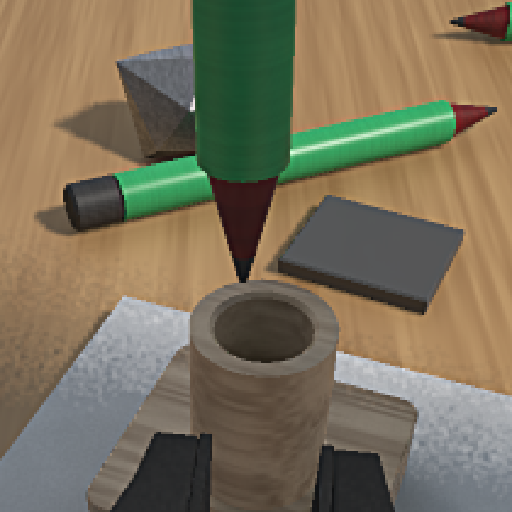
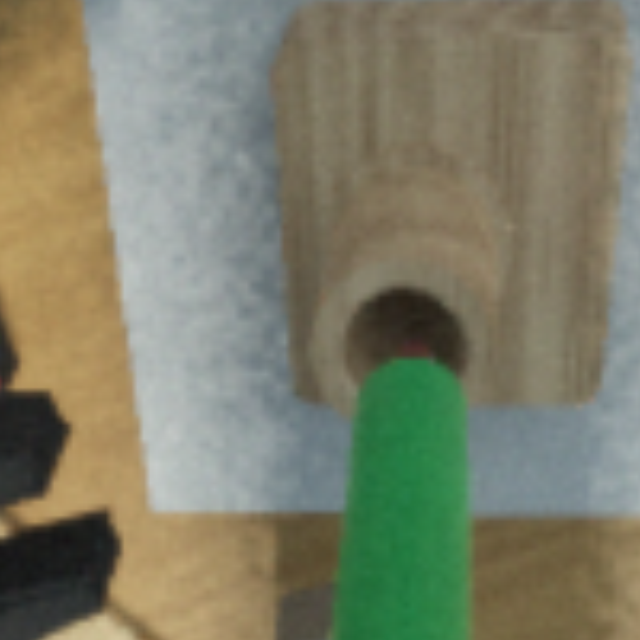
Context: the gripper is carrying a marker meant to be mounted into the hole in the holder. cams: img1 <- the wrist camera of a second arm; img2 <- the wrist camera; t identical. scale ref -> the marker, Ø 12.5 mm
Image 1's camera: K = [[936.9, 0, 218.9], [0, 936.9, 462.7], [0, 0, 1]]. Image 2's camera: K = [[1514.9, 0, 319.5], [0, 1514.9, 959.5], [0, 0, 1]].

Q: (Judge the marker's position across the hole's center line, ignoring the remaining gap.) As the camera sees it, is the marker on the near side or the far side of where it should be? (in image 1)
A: the far side
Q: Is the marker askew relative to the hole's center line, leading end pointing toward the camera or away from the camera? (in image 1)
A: Toward
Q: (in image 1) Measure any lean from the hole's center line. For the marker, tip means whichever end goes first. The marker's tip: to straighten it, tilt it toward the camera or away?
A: Away, by 2.4°.
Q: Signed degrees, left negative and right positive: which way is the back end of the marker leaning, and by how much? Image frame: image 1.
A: -1.6°
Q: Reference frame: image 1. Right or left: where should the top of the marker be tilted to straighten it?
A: right
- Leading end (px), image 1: (243, 280)
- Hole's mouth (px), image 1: (264, 325)
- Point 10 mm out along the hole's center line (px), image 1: (267, 270)
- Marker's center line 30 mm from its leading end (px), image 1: (243, 78)
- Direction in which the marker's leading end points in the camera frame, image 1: [0.02, 0.70, 0.71]
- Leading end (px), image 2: (414, 341)
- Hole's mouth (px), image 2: (402, 352)
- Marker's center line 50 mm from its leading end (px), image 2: (404, 557)
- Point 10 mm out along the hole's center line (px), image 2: (397, 391)
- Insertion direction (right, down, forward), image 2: [0.09, -0.73, 0.68]
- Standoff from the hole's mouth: 5.9 mm
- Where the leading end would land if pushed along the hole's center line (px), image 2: (416, 319)
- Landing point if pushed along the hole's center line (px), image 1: (242, 312)
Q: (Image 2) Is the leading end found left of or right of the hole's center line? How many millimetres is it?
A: Right, 1.3 mm
